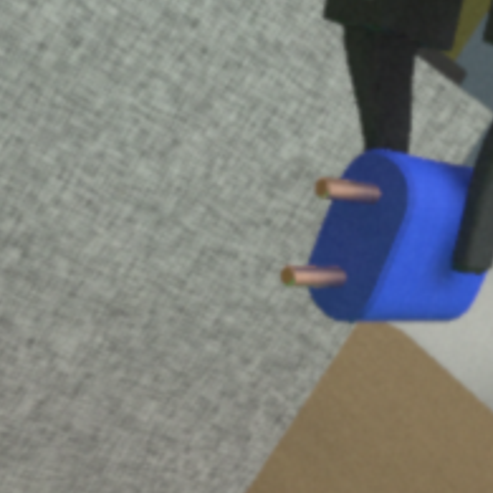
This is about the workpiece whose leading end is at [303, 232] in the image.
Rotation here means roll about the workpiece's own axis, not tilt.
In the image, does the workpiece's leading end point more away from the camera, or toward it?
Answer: toward

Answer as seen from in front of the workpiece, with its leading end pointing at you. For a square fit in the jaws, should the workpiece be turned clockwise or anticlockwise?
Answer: anticlockwise
